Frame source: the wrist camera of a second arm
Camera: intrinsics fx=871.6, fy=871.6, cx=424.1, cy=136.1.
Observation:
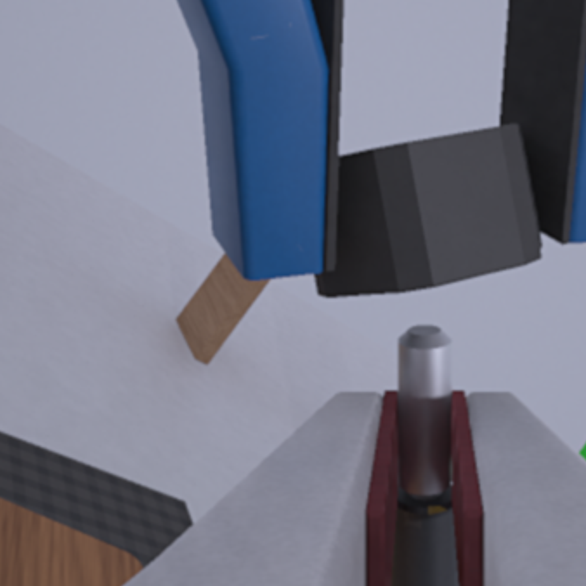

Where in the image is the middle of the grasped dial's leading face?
(434, 271)
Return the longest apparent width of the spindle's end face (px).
33
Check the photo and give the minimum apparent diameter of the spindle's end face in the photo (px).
10
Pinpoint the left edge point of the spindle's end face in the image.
(408, 329)
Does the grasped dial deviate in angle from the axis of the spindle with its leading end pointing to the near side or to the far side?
Near side
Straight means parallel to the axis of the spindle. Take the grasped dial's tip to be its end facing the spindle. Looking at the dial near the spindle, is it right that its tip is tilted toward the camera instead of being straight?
Yes
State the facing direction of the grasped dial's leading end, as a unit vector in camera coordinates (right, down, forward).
[0.18, 0.98, -0.03]
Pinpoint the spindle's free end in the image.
(424, 329)
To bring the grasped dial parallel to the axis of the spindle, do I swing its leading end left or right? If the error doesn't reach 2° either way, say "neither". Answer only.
Left
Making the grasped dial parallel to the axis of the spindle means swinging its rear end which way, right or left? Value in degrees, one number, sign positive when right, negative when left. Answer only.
+10.5
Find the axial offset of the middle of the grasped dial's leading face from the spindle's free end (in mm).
7.4
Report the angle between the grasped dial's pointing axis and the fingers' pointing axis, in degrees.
19.4
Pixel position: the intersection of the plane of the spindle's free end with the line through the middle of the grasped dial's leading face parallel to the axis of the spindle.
(434, 324)
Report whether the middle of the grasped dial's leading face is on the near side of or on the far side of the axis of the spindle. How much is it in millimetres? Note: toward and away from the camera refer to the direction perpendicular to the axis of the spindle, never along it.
2.5 mm to the far side
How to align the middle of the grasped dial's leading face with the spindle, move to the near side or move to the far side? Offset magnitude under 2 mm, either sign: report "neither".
Near side
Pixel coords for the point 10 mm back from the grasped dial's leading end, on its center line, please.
(420, 199)
